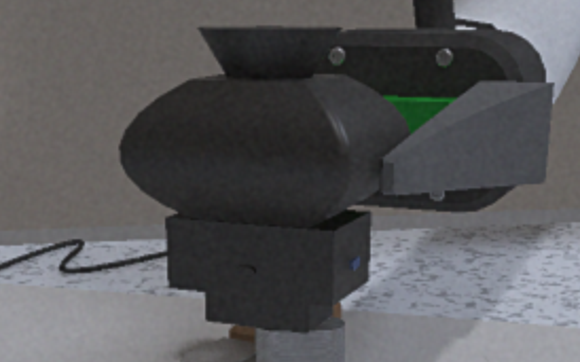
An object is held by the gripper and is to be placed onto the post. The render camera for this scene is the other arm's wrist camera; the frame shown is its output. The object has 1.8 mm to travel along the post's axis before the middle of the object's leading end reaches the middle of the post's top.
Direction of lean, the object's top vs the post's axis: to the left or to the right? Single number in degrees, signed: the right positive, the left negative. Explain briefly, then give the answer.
Bottom at (269, 317)
50 mm back along its center line: (268, 114)
If it were straight, that would be at (268, 114)
The difference has a component of 0.0 px to the right
At about 4.22 px/mm, that's 0.0 / 4.22 = 0.0 mm
Its top leans asin(0.0 / 50) = 0° that way
Answer: 0

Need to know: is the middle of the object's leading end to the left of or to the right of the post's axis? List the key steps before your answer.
Bottom at (269, 317), post at (300, 323)
Gap along the axis ≈ 1.8 mm
Pushed straight on, it lands at (269, 324)
Its miss has a component of 30.7 px to the left
Scale that way ≈ 3.92 px/mm
Offset = 30.7 / 3.92 = 7.8 mm
Answer: left

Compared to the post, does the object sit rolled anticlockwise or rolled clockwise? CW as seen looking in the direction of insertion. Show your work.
Across its bottom, its midline runs from (219, 312) to (321, 324)
Matched to the post, that would run from (214, 319) to (325, 316)
So it's rolled about 28° clockwise
Answer: clockwise
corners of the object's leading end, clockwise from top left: (203, 321), (235, 303), (334, 314), (307, 334)
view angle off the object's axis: 74°
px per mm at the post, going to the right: 3.9
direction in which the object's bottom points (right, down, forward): [0.01, 0.93, 0.38]
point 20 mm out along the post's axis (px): (300, 245)
